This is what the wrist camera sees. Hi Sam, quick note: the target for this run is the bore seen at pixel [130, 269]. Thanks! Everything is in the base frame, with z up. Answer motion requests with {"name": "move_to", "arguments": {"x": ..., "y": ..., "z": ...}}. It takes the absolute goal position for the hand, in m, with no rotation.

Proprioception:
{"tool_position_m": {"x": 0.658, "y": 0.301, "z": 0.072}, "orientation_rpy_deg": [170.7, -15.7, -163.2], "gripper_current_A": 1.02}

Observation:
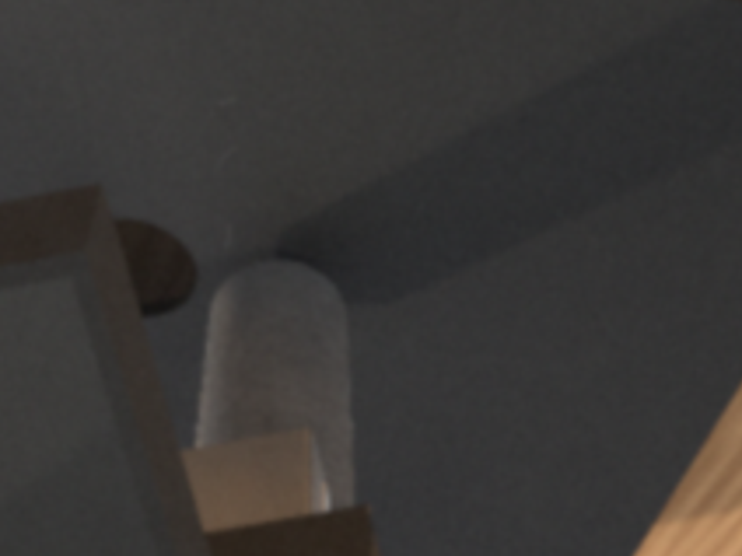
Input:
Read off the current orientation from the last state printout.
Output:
[170.7, -15.7, -163.2]

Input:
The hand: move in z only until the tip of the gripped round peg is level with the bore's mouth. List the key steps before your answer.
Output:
Now at {"x": 0.658, "y": 0.301, "z": 0.072}
Move by {"x": 0.000, "y": 0.000, "z": -0.004}
x: 0.658 + 0.000 = 0.658
y: 0.301 + 0.000 = 0.301
z: 0.072 - 0.004 = 0.068
Final answer: {"name": "move_to", "arguments": {"x": 0.658, "y": 0.301, "z": 0.068}}

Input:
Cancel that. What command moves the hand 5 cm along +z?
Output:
{"name": "move_to", "arguments": {"x": 0.658, "y": 0.301, "z": 0.122}}
